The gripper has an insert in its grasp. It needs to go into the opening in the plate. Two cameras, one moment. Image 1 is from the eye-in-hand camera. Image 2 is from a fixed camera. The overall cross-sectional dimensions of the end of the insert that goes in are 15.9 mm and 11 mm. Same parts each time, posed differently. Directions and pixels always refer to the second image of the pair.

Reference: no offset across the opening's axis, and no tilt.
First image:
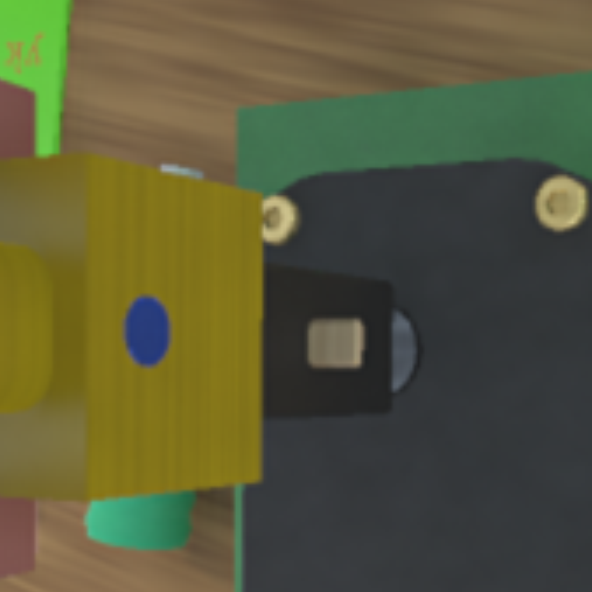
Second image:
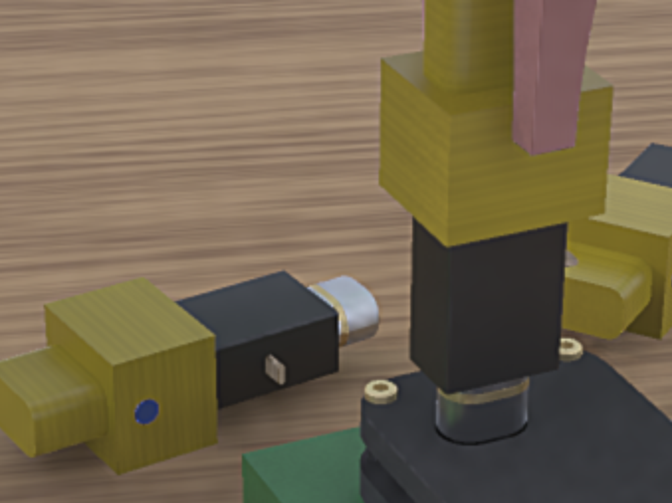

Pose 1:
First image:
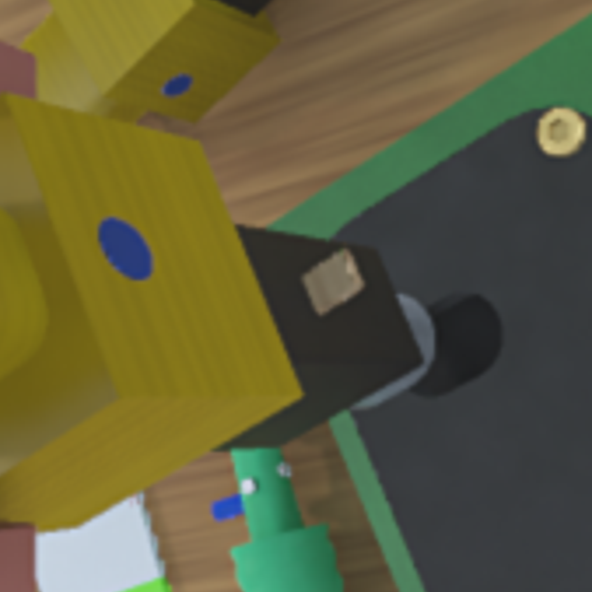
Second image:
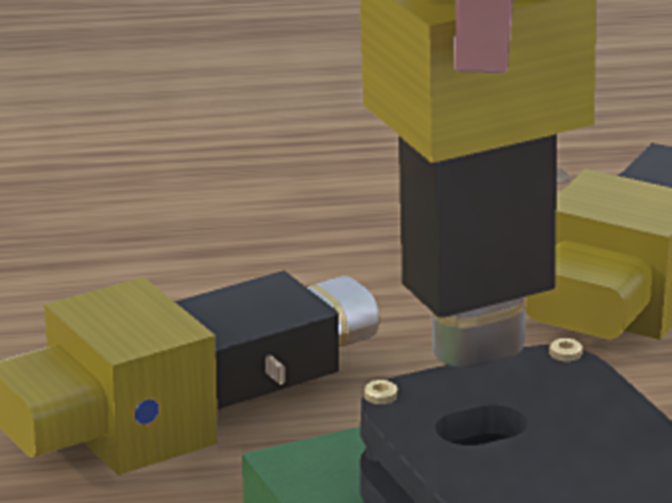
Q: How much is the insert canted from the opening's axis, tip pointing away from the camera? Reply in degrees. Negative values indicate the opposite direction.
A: 0
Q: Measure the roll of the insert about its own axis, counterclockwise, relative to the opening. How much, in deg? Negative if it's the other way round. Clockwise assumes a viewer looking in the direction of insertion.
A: 0
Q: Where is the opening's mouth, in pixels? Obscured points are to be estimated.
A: (481, 425)
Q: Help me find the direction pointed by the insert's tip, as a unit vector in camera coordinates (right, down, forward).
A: [0.03, 0.84, 0.53]
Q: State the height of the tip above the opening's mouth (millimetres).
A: 15.5

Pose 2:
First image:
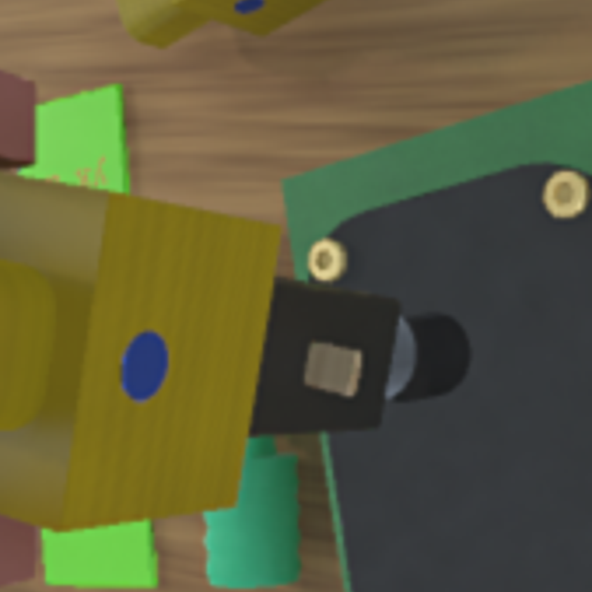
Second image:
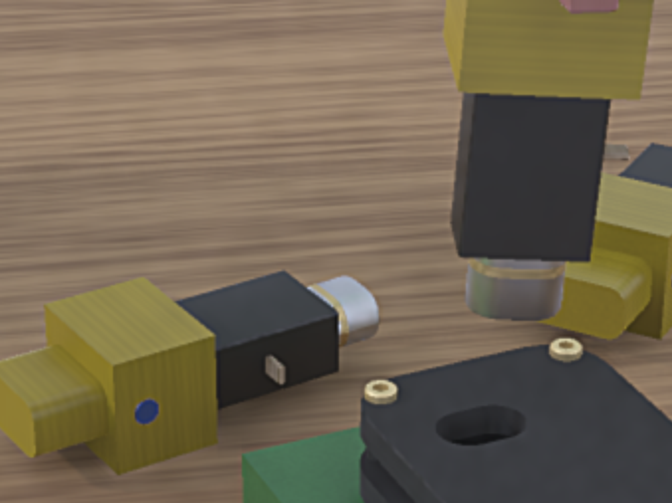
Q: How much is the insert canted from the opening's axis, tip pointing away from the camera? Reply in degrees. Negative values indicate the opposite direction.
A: -2
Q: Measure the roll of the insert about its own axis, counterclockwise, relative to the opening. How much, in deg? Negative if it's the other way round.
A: -21
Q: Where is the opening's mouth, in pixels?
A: (481, 425)
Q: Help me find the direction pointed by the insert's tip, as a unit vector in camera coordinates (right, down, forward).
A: [-0.08, 0.86, 0.50]
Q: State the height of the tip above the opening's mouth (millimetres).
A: 21.8

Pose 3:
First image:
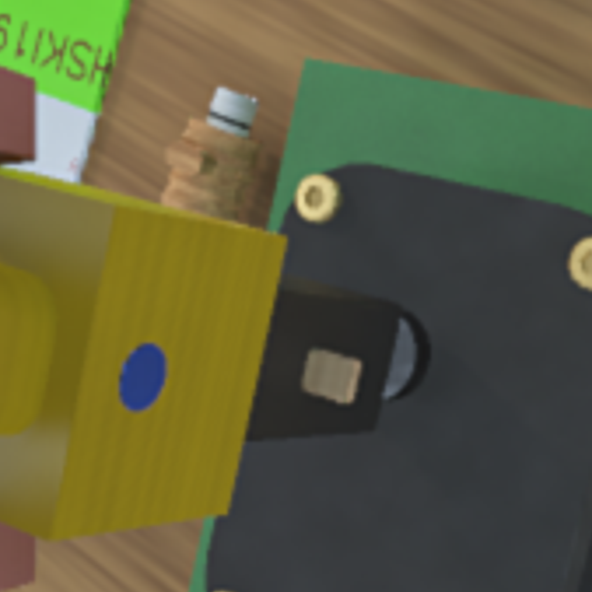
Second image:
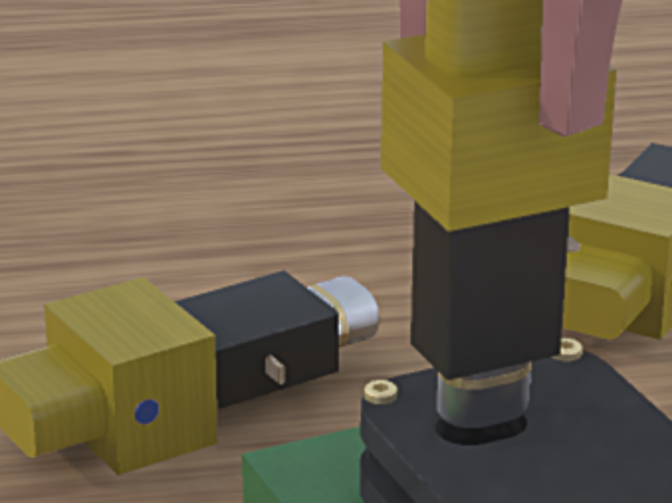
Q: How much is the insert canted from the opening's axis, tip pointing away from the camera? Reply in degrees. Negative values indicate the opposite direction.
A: 0
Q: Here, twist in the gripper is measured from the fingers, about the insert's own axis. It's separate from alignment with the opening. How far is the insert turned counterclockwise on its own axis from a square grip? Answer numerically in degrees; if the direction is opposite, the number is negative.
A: -14
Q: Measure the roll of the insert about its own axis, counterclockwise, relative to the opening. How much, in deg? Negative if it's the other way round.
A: 0
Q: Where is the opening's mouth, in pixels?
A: (481, 425)
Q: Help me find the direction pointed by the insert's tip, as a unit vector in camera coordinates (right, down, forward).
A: [-0.02, 0.84, 0.54]
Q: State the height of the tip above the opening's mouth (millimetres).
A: 3.2

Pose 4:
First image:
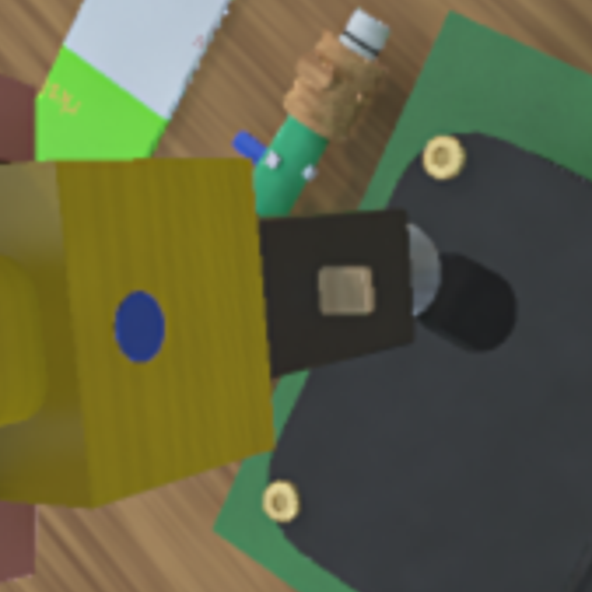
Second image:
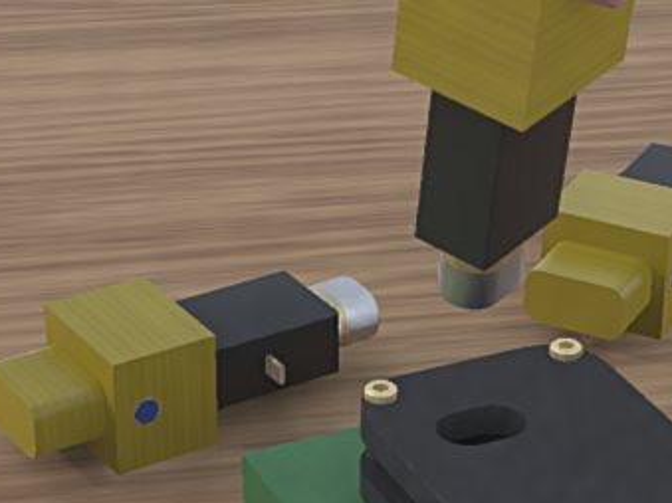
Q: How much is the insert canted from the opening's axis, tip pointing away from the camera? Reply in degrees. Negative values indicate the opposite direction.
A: 8
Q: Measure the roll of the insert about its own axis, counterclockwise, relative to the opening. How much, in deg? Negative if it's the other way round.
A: 28
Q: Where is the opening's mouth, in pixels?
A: (481, 425)
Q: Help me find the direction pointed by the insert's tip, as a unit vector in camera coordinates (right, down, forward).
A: [-0.09, 0.75, 0.65]
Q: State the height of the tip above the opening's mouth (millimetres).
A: 25.6

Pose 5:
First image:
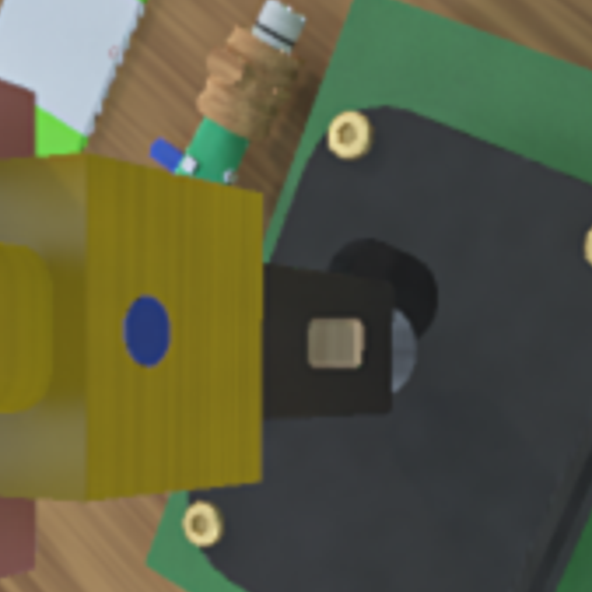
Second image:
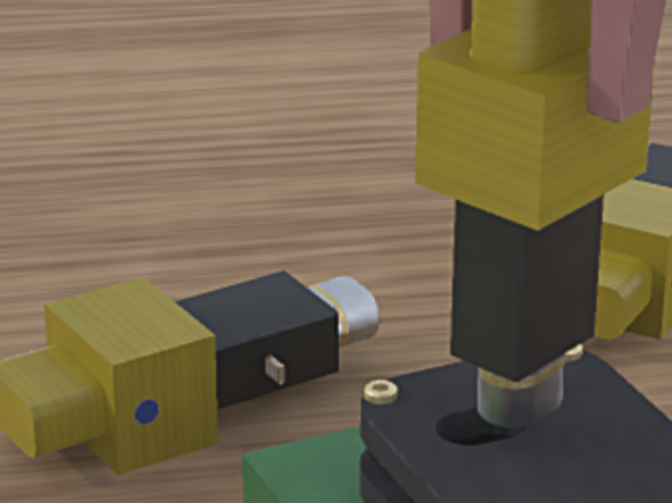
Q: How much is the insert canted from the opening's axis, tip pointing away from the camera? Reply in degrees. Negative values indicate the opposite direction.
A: 0
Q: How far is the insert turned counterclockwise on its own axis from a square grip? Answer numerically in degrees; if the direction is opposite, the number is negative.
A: 0
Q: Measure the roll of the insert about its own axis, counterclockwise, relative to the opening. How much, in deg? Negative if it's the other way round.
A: 24
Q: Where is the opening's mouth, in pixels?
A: (481, 425)
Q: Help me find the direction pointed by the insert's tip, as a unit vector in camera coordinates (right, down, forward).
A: [-0.01, 0.85, 0.53]
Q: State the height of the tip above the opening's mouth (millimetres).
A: 6.4
